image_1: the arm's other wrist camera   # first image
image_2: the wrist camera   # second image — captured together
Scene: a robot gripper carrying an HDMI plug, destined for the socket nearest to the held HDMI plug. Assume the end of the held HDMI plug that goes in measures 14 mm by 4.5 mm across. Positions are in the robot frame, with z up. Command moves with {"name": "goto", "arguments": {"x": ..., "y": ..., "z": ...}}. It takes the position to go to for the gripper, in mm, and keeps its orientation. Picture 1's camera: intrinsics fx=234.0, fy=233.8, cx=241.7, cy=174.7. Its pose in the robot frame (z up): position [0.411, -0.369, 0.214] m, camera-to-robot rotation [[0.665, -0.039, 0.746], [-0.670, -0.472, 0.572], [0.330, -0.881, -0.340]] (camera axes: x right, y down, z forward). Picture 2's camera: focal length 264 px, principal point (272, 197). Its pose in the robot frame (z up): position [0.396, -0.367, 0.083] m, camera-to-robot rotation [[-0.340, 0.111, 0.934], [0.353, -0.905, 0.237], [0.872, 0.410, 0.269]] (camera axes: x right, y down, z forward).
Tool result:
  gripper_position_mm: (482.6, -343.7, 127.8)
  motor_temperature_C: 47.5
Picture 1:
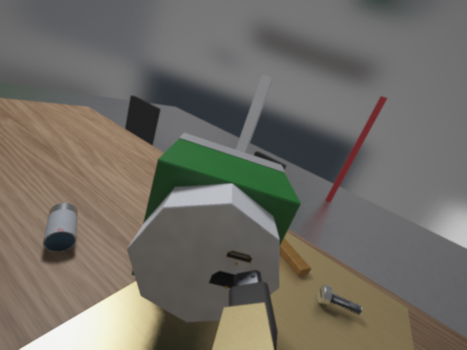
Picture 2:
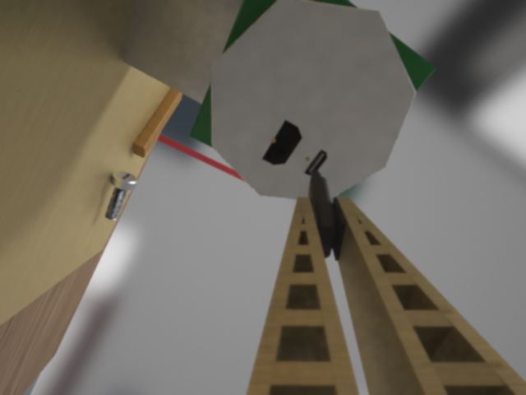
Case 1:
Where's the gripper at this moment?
(482.6, -343.7, 127.8)
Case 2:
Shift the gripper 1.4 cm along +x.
{"name": "goto", "arguments": {"x": 496.6, "y": -343.7, "z": 127.8}}
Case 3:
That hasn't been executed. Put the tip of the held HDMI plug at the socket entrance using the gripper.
{"name": "goto", "arguments": {"x": 488.1, "y": -332.4, "z": 127.9}}
